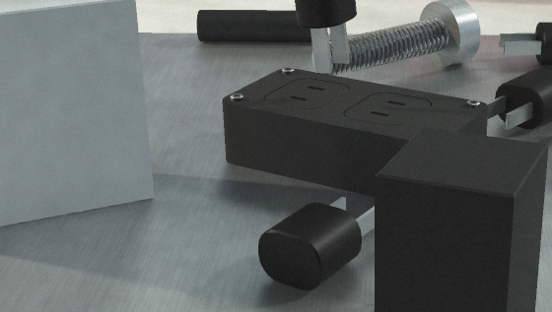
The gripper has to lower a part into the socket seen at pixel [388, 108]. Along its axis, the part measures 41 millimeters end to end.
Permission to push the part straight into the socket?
Not yet. Swing the part's upper end 6° to the right and 3° toward the viewer, pivoting on its leading end. Shift the part 0.020 m to the right and 0.010 m toward the viewer. Then guide it straight in.

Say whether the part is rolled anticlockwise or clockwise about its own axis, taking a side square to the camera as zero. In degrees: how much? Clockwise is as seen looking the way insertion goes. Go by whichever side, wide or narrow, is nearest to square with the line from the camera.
Clockwise, 32°

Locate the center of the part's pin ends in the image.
(333, 68)

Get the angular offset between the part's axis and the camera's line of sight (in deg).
75°

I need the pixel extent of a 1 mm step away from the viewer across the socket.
1.0

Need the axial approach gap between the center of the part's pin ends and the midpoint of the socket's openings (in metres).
0.012 m

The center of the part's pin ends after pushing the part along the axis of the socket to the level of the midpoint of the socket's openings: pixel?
(333, 99)
